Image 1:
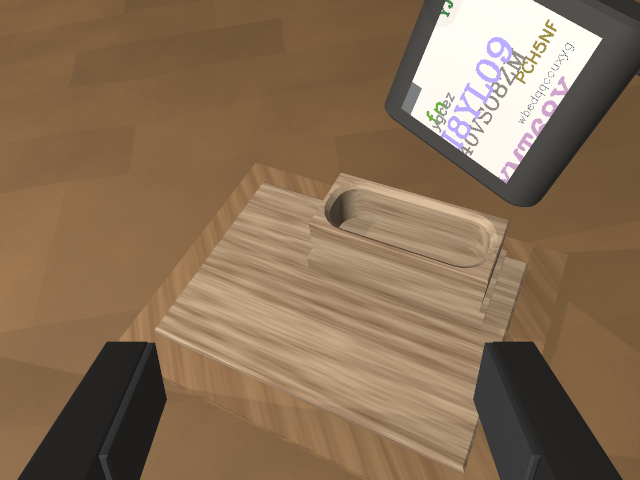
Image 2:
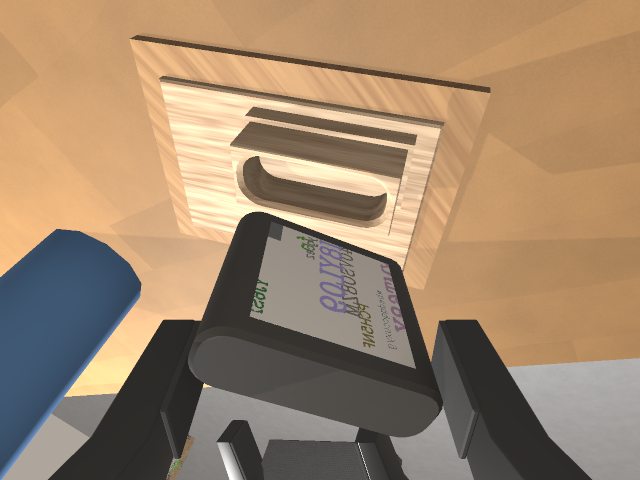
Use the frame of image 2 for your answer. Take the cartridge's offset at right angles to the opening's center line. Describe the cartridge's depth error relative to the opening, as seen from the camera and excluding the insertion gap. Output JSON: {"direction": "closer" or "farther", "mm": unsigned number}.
{"direction": "closer", "mm": 6}

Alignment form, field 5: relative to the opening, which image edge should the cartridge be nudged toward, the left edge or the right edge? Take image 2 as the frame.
Left edge

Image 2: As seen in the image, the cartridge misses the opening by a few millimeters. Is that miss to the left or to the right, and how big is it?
To the right, 11 mm

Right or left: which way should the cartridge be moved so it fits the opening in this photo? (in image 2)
left

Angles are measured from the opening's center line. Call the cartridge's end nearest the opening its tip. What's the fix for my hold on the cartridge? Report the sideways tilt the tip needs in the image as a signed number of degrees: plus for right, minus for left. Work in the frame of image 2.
10°

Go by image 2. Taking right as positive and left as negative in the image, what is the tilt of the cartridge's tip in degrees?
-10°

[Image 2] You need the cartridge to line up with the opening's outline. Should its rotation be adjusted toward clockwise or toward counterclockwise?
It should be adjusted toward counterclockwise.

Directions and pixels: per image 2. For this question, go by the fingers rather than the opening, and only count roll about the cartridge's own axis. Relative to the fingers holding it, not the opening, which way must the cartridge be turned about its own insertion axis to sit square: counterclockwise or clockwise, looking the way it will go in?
Counterclockwise

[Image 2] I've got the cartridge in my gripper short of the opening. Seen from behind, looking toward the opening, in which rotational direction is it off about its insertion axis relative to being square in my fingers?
Clockwise

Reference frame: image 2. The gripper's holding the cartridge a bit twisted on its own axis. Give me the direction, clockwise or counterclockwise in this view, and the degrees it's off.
Clockwise, 23°

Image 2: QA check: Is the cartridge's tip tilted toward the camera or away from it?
The tip is tilted 17° away from the camera.

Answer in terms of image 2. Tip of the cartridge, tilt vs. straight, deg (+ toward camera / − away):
-17°

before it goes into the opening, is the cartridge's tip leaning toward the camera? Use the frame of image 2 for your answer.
no
